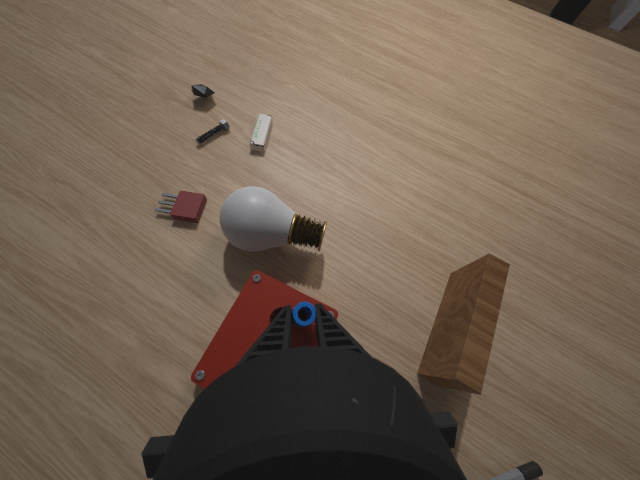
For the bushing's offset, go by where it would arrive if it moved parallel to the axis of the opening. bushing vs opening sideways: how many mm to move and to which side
14 mm, left
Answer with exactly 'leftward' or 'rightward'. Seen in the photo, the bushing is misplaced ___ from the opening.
rightward
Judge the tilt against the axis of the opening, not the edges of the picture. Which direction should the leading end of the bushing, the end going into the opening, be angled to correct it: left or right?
right
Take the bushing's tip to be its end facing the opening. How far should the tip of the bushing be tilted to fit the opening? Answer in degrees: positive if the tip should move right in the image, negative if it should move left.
+7°
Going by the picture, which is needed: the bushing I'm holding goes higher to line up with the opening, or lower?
lower
